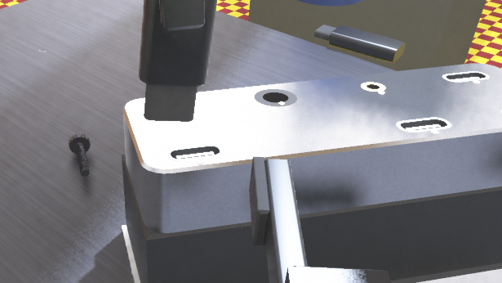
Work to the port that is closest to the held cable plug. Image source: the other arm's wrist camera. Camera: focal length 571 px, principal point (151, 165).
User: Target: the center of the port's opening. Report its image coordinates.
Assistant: (195, 152)
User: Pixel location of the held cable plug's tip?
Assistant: (168, 118)
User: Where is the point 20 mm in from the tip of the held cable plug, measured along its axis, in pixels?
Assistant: (175, 45)
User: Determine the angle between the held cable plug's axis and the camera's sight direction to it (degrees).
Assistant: 66.4°
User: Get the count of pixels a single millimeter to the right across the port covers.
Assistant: 3.6
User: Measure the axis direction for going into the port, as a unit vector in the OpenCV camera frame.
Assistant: [0.03, 0.86, 0.51]
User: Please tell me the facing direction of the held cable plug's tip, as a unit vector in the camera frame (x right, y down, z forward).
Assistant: [-0.08, 0.88, 0.48]
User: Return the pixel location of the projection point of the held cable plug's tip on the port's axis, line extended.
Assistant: (195, 115)
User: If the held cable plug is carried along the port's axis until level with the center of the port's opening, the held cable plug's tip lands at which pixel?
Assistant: (169, 155)
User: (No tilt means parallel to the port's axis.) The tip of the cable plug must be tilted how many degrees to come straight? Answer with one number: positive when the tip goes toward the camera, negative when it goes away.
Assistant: -2.5°
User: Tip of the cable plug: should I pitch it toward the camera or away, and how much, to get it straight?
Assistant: Away, 2.5°
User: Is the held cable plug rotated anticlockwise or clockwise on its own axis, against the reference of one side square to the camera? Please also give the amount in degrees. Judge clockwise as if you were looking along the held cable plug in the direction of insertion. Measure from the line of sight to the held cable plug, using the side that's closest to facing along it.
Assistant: Anticlockwise, 9.3°
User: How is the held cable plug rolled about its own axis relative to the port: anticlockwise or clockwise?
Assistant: Clockwise
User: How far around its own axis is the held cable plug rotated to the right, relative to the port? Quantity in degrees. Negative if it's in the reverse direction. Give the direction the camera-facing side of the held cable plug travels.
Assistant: -5.1
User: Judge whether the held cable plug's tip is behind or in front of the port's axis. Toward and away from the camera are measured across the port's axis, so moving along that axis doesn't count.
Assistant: In front
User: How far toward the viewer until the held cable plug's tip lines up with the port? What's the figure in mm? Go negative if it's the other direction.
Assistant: -1.7
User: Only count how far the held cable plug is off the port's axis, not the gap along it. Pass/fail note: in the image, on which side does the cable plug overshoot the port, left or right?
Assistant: Left
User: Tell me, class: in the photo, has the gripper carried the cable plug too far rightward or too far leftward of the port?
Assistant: It has carried it too far leftward.
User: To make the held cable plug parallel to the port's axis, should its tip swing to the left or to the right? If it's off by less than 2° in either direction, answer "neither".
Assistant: Right
